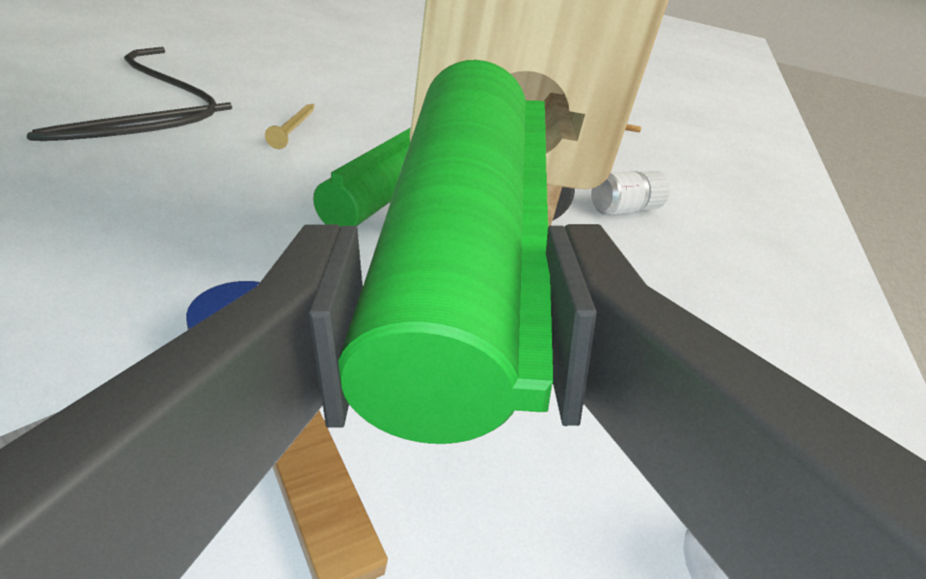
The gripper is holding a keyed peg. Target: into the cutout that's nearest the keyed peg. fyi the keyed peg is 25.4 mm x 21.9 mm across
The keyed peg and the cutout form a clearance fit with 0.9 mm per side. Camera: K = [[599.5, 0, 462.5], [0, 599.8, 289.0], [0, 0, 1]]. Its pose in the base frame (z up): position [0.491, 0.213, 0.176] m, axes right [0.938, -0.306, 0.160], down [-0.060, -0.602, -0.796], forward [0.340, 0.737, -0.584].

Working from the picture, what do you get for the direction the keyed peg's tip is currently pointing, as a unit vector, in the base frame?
[0.38, 0.92, 0.10]
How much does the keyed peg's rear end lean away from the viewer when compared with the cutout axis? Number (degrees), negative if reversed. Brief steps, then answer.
If it were straight, the keyed peg would be seen about 19° from end-on
It's seen about 25° from end-on
Its rear end leans 25 - 19 = 6° away from the viewer, so its tip points toward the viewer
Answer: 6
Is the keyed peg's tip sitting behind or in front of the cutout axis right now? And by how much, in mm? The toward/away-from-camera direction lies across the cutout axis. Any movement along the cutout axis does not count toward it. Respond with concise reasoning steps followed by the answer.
Tip at (475, 109), cutout at (523, 117)
Gap along the axis ≈ 25.1 mm
Pushed straight in, it lands at (477, 74)
Its miss has a component of 46.4 px toward the viewer
Scale that way ≈ 3.95 px/mm
Offset = 46.4 / 3.95 = 11.7 mm
Answer: 11.7 mm in front
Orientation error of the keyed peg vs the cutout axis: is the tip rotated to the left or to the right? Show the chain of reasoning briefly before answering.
Tip at (475, 109)
50 mm back along its center line: (451, 252)
If it were straight, that would be at (468, 226)
The difference has a component of 20.6 px to the left
At about 6.7 px/mm, that's 20.6 / 6.7 = 3.1 mm
Its rear end leans asin(3.1 / 50) = 4° that way, so its tip points to the right
Answer: Right
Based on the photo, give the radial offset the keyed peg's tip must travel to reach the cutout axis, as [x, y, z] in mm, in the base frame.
[12.8, -4.7, -8.7]
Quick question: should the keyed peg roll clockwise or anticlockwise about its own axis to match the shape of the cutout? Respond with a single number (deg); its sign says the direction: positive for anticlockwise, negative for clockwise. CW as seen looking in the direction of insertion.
-9
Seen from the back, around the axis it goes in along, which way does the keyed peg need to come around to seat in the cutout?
Clockwise
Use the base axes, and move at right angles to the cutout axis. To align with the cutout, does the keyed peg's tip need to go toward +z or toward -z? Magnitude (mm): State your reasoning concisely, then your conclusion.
Move to the right ≈ 11.1 mm, along [0.91, -0.33, 0.24]
Move away from the viewer ≈ 11.7 mm, along [0.23, -0.08, -0.97]
z: 11.1 × 0.24 + 11.7 × -0.97 = -8.7 mm
Answer: 8.7 mm -z
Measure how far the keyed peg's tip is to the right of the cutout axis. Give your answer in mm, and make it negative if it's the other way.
-11.1
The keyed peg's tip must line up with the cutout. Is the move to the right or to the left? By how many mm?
11.1 mm right
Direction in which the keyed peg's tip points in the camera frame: [0.09, -0.66, 0.75]
